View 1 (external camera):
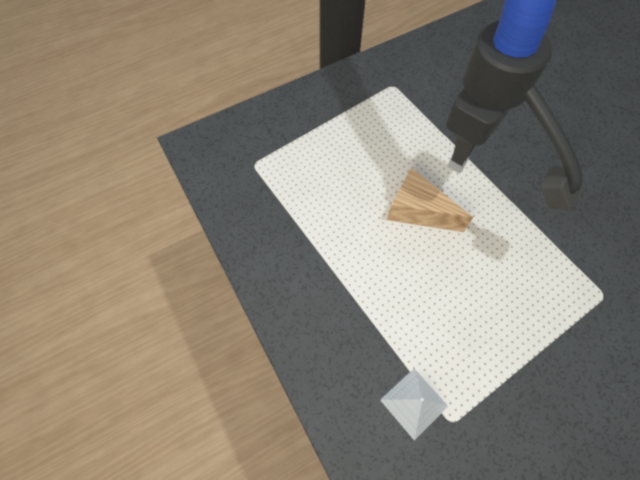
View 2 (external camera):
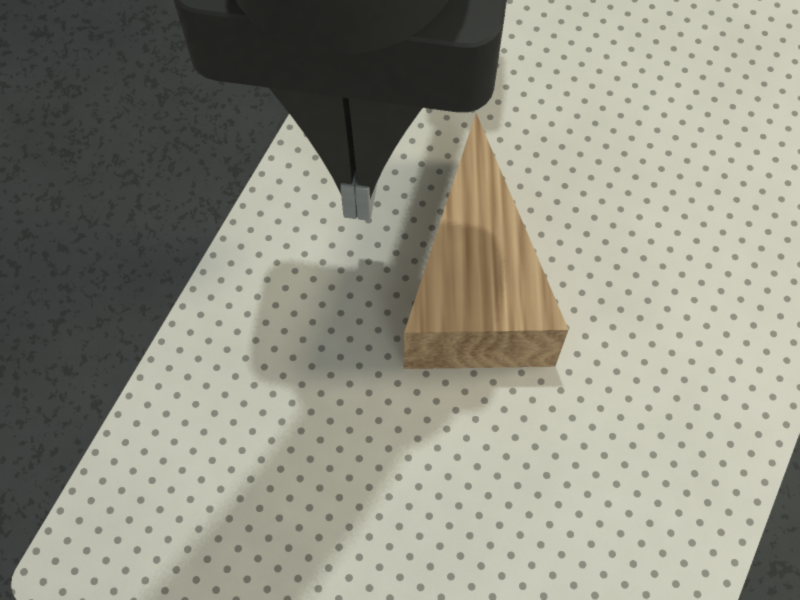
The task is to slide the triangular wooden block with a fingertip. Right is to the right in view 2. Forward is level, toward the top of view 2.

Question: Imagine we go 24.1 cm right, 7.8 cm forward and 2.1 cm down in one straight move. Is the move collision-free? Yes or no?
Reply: Yes
